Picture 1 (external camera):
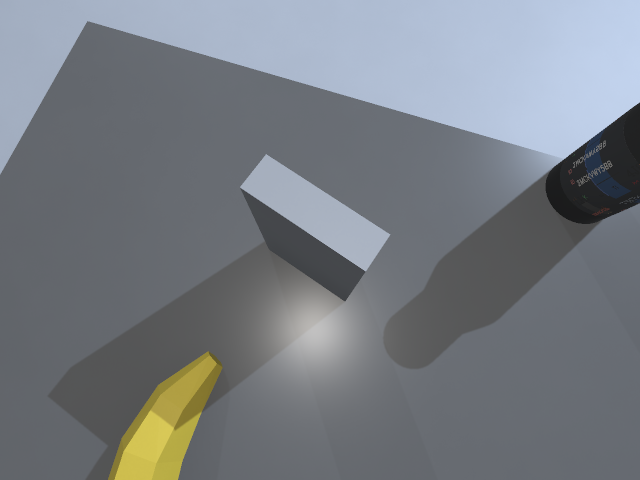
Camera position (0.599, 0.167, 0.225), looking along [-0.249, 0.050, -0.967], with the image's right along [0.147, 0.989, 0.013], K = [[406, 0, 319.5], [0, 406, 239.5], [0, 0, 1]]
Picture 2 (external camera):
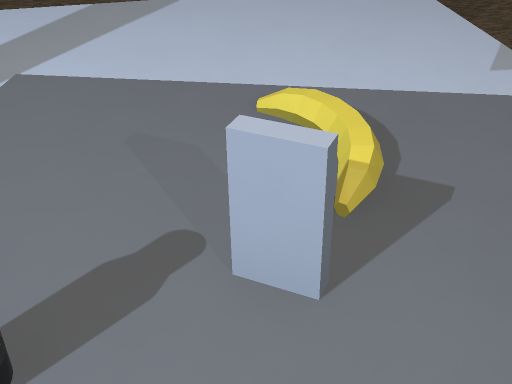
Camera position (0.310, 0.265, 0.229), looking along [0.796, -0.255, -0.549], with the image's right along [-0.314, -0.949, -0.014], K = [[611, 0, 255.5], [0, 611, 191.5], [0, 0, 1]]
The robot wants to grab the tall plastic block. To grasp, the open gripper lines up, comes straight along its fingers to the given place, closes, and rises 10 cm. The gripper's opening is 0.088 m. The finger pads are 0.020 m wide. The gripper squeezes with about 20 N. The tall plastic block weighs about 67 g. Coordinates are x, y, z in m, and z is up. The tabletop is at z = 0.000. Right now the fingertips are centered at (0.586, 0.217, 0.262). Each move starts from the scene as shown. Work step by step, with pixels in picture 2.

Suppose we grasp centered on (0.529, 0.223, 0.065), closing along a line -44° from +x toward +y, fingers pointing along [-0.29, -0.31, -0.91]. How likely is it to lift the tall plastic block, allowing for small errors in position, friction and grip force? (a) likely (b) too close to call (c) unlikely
Open fingertips: (140, 287) and (240, 179)
Their height above the table: 0.065 m
Way in: a finger hits the tall plastic block at (225, 127).
Answer: c

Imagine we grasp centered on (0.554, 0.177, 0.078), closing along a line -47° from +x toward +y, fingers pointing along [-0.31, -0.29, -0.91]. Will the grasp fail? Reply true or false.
Open fingertips: (228, 203) and (312, 122)
Their height above the table: 0.078 m
Way in: clear.
The fingers overlap it by 0.021 m from their tips.
Width at the pads: 0.017 m
Once gripped, the pads press on it head-on.
Weight: about 67 g
Center of mass: (280, 210)
The pads can hold that.
Answer: false
